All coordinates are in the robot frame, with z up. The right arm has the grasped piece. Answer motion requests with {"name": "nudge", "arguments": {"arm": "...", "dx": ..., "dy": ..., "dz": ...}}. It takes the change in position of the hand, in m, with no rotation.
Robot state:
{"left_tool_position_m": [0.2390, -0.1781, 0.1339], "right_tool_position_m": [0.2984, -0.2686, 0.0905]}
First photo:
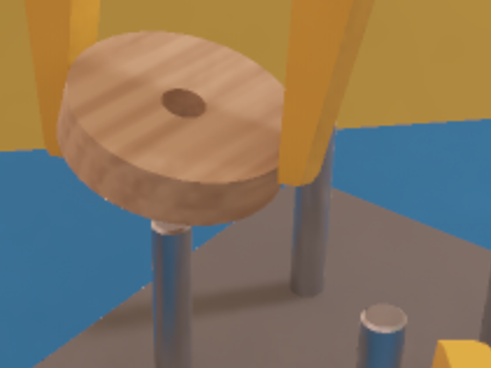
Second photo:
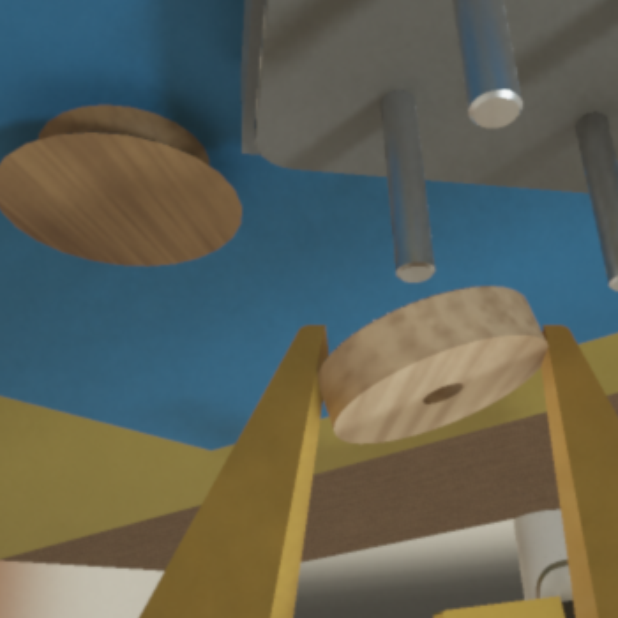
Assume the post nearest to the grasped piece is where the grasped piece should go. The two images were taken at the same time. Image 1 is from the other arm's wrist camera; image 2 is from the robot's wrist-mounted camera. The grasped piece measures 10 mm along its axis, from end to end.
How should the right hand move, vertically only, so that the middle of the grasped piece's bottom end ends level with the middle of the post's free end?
{"name": "nudge", "arguments": {"arm": "right", "dx": 0.0000, "dy": 0.0000, "dz": -0.0158}}
